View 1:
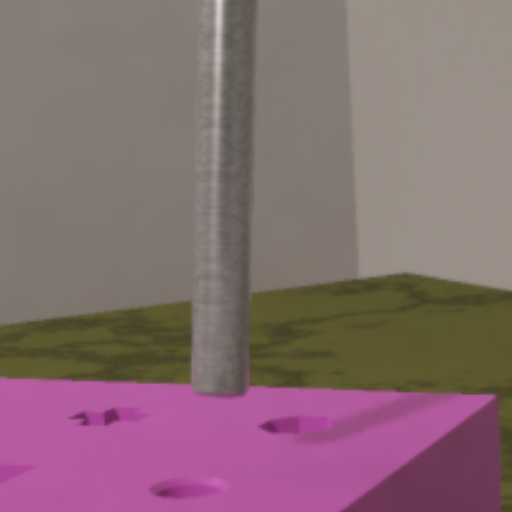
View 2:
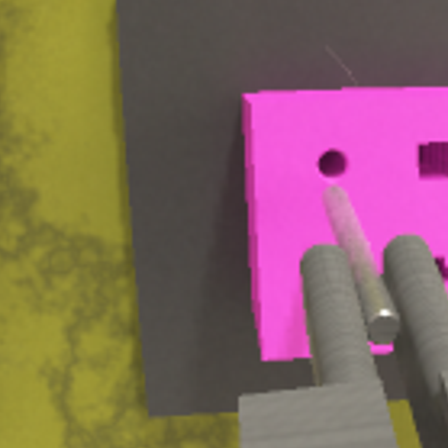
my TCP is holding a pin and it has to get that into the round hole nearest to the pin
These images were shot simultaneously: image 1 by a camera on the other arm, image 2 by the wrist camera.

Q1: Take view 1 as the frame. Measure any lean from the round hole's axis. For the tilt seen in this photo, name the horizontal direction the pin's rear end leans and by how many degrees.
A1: Right, 5°
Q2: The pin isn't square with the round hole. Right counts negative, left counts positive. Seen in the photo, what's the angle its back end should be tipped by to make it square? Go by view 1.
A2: 5°
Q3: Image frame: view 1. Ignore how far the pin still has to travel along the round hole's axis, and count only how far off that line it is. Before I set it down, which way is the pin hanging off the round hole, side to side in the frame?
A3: Right
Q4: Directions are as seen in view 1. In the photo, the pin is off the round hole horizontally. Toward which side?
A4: The right side
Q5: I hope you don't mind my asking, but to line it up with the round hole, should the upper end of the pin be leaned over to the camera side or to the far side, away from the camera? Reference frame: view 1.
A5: Camera side
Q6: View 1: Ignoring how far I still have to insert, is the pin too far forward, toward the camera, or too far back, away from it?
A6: It's too far back.
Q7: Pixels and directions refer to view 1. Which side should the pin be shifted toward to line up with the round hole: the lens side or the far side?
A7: the lens side
